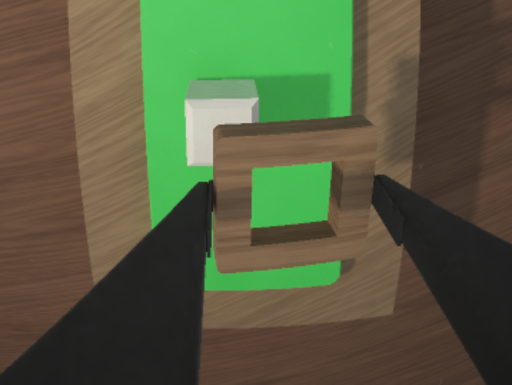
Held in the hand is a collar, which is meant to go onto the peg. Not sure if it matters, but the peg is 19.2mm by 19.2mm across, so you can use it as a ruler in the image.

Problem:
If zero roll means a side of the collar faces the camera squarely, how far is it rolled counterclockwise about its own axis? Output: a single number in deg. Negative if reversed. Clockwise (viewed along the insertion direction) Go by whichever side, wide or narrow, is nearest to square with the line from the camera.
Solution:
-25.5
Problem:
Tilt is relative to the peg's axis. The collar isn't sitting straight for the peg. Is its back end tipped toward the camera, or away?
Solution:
Away
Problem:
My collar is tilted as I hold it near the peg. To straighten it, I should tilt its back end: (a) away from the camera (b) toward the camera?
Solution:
b
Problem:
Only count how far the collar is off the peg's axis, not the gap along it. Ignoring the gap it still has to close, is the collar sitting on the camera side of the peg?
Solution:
No
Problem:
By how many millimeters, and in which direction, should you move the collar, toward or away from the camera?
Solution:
8.4 mm toward the camera
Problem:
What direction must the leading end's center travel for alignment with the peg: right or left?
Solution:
left
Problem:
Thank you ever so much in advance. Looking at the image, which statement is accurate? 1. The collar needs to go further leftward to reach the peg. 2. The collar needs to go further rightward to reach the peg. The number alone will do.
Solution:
1
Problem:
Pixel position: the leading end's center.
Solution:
(288, 189)
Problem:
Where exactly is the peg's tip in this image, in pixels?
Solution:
(222, 135)
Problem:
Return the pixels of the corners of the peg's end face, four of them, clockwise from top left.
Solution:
(192, 108), (251, 107), (251, 161), (194, 162)
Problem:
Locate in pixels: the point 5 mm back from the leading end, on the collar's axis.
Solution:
(294, 199)
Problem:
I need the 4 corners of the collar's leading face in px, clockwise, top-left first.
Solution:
(212, 124), (365, 113), (353, 240), (213, 255)
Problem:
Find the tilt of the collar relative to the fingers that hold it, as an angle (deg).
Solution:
7.0°
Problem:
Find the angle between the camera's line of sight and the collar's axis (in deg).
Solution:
31.8°
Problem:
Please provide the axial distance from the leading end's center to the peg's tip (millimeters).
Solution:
19.8 mm
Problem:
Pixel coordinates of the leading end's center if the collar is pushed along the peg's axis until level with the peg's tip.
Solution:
(279, 156)
